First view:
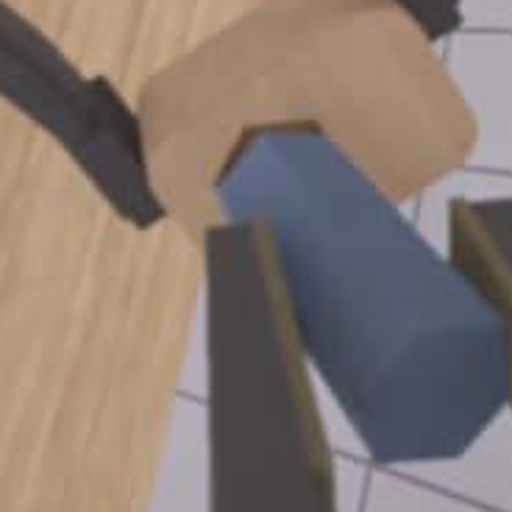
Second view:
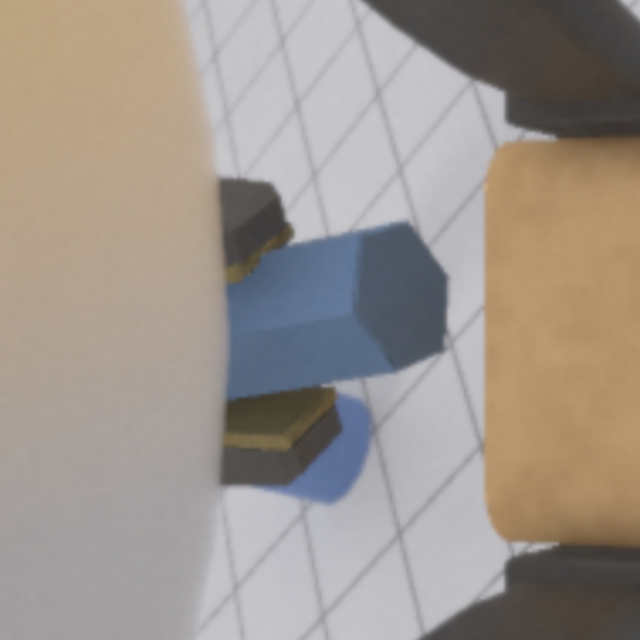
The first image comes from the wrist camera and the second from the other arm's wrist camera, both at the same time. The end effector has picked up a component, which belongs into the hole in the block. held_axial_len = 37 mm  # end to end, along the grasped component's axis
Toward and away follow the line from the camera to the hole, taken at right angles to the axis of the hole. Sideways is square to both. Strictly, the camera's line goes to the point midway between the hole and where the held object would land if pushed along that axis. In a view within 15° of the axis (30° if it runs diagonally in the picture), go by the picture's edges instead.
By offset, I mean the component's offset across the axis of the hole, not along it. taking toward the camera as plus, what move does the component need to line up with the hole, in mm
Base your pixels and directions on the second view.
-6.7 mm
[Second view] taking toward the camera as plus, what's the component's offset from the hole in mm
+6.7 mm
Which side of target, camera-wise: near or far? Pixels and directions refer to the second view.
Near.
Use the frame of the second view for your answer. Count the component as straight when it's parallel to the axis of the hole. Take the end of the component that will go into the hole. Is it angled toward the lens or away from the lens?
Toward the lens
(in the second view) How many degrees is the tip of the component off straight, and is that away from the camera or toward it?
7°, toward the camera
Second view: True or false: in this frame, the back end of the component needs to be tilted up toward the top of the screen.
True
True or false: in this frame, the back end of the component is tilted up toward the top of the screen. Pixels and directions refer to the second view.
False
